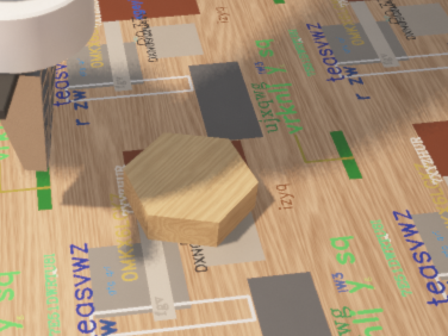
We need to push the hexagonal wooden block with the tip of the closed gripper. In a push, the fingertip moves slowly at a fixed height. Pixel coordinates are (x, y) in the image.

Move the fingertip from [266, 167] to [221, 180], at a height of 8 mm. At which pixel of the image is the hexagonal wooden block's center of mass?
[189, 187]

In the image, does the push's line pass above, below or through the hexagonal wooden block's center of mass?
Through it

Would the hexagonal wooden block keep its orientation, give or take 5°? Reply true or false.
true
